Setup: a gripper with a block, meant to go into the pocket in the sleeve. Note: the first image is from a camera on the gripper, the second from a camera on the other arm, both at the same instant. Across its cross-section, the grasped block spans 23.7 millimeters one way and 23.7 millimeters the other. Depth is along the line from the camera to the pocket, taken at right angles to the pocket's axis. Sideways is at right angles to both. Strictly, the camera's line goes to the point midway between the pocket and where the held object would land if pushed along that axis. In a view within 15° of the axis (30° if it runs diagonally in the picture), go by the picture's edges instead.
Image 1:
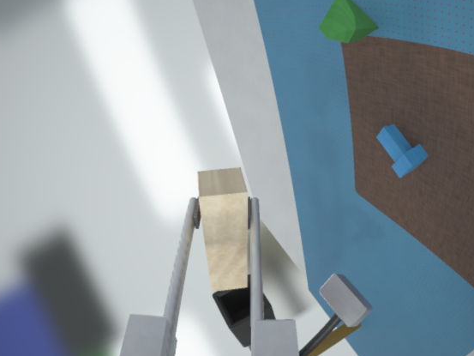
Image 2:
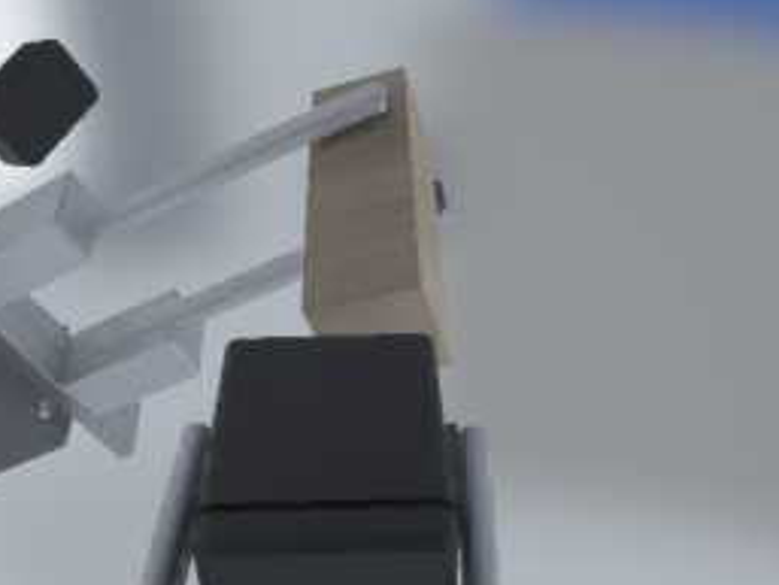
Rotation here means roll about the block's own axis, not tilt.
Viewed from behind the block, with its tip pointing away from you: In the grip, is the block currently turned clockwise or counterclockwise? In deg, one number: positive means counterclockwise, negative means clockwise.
10

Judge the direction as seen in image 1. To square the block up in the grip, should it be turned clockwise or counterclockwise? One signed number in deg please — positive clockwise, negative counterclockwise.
10

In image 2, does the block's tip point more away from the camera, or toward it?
Toward
